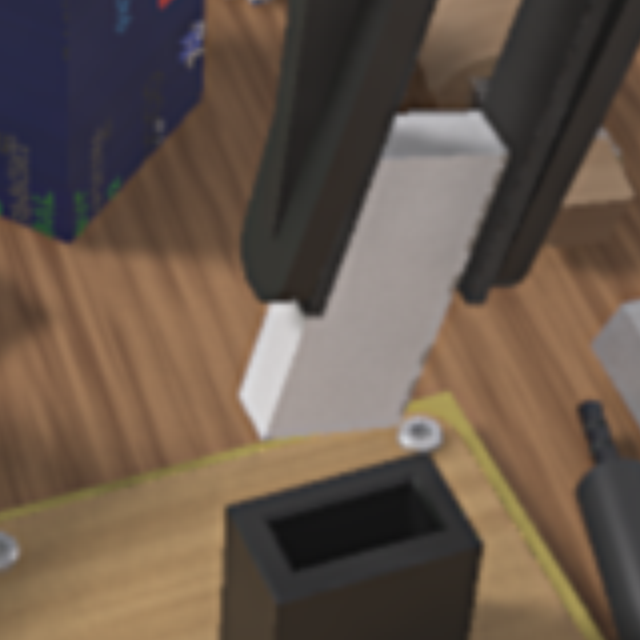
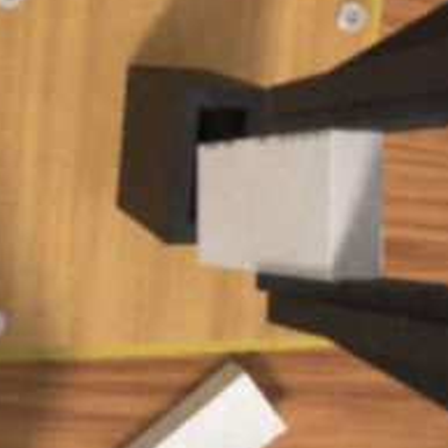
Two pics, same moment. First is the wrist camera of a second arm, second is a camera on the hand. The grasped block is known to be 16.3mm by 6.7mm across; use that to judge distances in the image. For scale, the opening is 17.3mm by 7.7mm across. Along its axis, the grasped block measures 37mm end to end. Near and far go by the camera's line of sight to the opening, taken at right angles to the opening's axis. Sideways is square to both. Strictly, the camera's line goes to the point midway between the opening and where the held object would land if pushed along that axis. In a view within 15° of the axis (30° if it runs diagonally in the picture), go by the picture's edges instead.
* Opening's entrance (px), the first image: (354, 522)
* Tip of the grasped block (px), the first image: (319, 411)
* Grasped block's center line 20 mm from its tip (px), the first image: (373, 269)
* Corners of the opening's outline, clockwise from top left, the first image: (267, 517), (412, 477), (441, 526), (294, 569)
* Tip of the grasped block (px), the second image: (219, 204)
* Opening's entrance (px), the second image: (219, 166)
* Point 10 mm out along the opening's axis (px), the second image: (246, 180)
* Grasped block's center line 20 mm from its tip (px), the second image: (285, 205)
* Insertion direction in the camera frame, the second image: [-0.35, -0.22, 0.91]
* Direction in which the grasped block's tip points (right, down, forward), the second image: [-0.36, 0.01, 0.93]
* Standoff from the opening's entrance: 13.2 mm
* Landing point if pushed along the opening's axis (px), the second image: (185, 184)
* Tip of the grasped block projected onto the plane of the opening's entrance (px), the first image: (312, 494)
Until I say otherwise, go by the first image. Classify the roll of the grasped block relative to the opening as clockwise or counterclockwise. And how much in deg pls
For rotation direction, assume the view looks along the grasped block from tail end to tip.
0 deg
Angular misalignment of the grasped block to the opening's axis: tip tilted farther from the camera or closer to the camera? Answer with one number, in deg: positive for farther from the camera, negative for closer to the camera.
-6
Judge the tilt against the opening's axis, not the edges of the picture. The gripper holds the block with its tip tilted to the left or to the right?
The tip is tilted to the left.
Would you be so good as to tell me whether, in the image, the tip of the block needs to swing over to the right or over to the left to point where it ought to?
It needs to swing 12° over to the right.
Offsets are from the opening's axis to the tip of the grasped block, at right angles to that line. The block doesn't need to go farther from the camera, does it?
No, it doesn't.
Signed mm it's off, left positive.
4.9 mm
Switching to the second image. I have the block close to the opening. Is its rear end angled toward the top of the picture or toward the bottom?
Top
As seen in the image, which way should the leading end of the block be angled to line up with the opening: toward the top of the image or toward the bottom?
top
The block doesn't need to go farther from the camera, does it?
Yes, it does.
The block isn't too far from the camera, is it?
No, it isn't.
